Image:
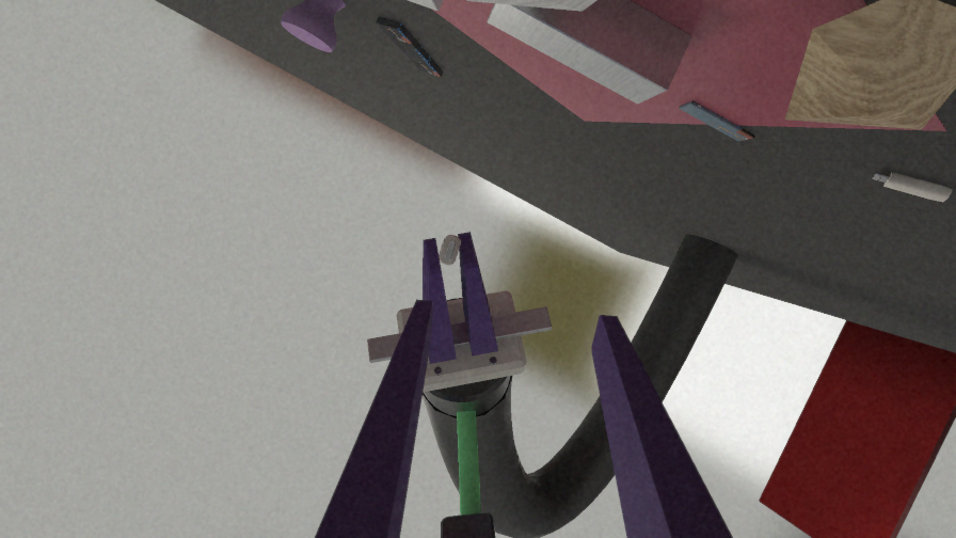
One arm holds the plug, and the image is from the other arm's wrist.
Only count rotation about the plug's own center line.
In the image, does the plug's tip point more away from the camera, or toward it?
toward
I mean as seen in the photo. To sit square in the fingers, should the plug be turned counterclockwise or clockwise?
counterclockwise
